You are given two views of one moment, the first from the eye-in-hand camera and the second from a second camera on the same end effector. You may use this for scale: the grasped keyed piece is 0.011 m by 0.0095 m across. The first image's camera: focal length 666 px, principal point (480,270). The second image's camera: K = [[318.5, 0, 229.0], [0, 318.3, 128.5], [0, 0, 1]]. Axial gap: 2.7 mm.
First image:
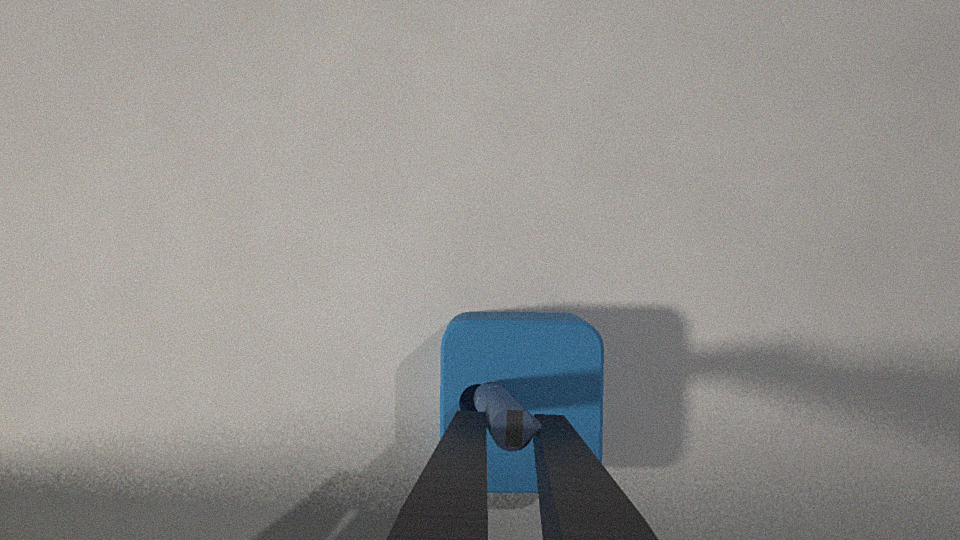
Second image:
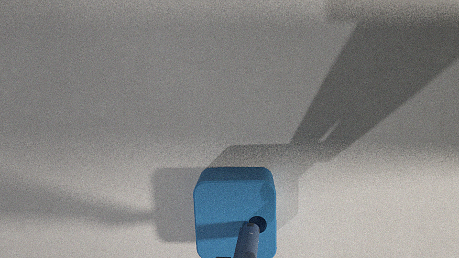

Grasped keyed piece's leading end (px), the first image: (490,398)
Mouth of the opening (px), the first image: (478,403)
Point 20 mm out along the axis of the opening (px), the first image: (478,421)
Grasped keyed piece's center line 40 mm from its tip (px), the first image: (511,427)
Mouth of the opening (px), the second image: (257,224)
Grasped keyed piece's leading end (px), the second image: (251,230)
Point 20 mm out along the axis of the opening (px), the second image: (258,244)
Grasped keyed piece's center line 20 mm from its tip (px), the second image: (247,253)
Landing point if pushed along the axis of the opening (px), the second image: (251,227)
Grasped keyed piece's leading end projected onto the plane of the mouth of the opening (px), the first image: (490,396)
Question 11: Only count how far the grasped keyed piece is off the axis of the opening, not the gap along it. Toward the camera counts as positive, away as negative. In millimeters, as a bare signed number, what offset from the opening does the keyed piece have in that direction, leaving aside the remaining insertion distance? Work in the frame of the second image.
-1.8
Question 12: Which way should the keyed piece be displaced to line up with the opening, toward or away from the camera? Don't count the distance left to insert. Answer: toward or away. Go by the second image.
toward
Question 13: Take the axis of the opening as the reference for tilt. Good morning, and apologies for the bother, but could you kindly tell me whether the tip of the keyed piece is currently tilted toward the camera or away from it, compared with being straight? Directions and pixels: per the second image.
Toward
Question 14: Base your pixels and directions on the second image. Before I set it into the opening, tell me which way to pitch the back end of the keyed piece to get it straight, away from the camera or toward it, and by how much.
Toward the camera by 4°
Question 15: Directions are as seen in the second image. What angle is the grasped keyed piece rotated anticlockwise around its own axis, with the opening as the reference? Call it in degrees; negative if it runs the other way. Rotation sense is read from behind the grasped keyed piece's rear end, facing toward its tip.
-2
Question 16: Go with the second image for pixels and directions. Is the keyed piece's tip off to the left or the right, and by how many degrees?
The right, 6°
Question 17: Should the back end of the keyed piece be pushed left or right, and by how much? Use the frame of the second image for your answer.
Right, 6°
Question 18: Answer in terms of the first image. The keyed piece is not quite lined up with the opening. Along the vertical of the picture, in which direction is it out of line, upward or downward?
Upward
